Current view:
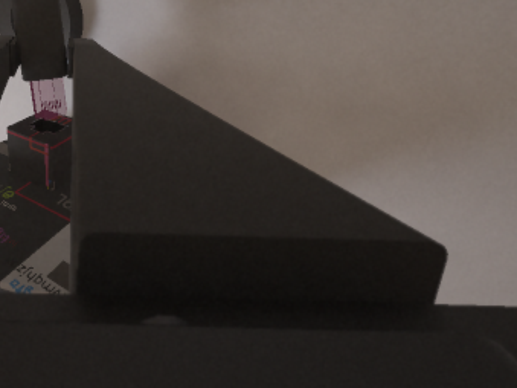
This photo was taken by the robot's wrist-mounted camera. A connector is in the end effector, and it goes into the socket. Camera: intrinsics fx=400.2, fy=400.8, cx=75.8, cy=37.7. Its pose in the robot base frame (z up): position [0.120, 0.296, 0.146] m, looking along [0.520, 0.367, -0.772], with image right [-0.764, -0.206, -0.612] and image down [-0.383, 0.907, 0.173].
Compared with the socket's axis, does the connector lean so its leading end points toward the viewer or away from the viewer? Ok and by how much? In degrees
2° toward
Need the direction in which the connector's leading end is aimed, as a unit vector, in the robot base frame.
[-0.37, 0.93, -0.05]
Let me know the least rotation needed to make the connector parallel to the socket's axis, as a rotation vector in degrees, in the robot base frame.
[3, 1, -6]
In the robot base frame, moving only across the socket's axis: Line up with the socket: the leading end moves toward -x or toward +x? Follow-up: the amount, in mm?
0.1 mm -x
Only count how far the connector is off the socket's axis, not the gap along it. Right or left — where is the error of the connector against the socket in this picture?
Right
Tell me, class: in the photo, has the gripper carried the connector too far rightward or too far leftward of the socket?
It has carried it too far rightward.
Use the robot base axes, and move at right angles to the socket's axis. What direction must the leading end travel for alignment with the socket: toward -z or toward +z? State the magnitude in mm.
2.1 mm +z
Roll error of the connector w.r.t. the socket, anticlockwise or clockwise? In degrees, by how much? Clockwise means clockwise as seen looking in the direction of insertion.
38° anticlockwise
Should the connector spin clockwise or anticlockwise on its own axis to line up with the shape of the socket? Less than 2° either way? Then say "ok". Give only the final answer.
Clockwise
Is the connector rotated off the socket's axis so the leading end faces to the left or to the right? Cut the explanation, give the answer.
Right
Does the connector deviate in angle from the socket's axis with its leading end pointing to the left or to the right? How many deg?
7° right
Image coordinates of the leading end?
(51, 114)
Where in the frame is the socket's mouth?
(47, 125)
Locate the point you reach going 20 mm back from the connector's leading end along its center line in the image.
(44, 62)
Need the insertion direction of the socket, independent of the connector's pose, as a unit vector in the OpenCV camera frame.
[0.00, 0.98, 0.22]
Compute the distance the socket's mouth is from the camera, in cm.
15.2 cm
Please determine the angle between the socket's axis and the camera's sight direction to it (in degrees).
65
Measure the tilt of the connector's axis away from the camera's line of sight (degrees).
69
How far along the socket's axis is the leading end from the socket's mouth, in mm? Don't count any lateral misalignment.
3.8 mm
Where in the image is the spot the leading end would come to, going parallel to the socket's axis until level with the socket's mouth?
(51, 123)
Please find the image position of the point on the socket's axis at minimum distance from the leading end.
(47, 116)
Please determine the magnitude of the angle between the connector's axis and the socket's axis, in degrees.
7
